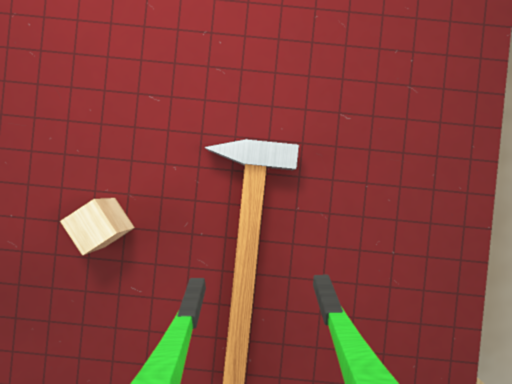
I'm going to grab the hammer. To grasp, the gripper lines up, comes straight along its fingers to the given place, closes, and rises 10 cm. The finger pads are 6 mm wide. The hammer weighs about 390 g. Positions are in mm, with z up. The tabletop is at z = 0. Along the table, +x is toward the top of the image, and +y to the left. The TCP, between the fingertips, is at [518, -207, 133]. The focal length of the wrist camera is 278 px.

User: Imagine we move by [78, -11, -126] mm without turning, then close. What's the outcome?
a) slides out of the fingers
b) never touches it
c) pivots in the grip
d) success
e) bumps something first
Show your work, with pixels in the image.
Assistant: Open fingertips: [237, 172] and [299, 170]
Their height above the table: 7 mm
Way in: clear.
The fingers overlap it by 13 mm from their tips.
Width at the pads: 53 mm
Once gripped, the pads press on it about 5° from head-on.
Weight: about 390 g
Center of mass: [257, 172]
The pads can hold that.
Answer: d
